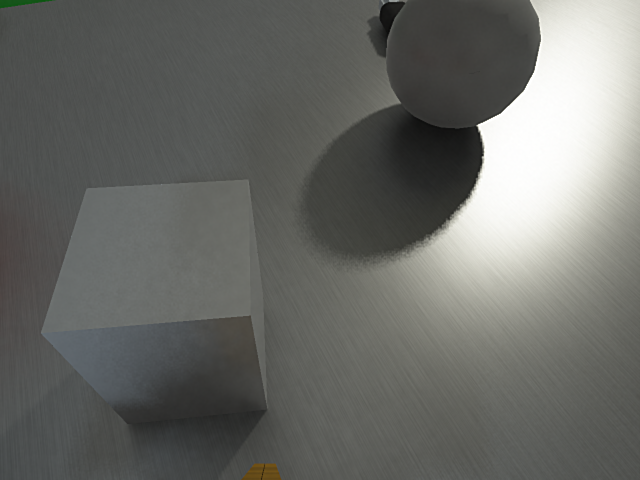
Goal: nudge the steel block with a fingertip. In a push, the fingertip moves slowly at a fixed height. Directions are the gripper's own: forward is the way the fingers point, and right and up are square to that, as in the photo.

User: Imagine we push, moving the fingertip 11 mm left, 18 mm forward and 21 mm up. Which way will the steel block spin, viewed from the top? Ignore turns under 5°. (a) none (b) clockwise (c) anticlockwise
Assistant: c

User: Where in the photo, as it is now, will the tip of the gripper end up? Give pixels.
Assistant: [236, 367]

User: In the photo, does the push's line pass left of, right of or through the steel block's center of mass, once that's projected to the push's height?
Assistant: Right of it

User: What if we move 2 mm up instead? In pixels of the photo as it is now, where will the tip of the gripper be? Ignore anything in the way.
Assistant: [265, 463]

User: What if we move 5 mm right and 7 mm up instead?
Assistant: [286, 445]

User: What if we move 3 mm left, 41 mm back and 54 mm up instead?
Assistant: [223, 277]

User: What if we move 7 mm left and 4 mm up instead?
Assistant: [236, 458]
